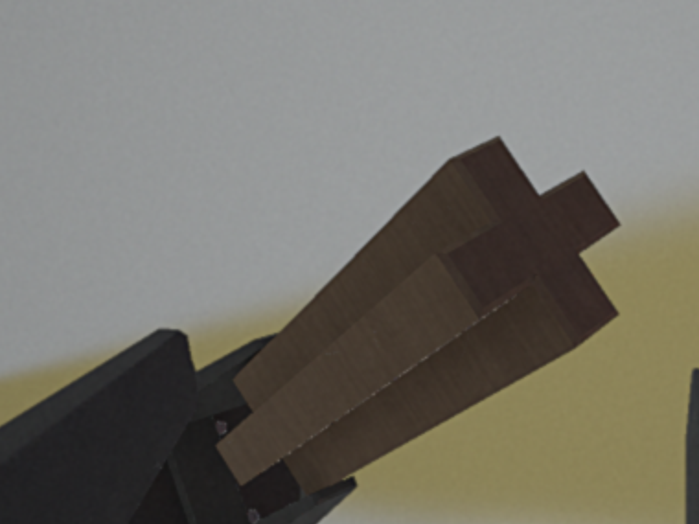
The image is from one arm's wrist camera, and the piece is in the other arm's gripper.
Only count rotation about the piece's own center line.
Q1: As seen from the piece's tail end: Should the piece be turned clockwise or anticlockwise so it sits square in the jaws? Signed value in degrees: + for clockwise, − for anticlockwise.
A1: -12.0

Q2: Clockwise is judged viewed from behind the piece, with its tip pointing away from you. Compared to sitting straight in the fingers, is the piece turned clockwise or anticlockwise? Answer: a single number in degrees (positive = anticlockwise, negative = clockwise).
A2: -12.0
